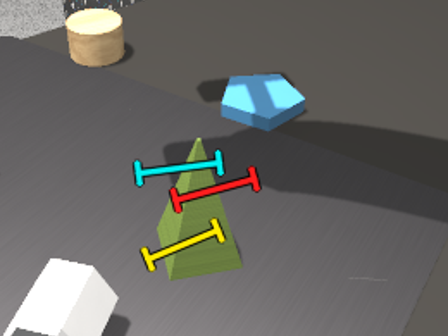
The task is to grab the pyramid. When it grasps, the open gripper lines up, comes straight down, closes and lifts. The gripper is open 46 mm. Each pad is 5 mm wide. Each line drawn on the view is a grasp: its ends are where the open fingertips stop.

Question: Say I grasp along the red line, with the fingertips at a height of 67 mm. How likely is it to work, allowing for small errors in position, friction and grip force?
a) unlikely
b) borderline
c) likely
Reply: a
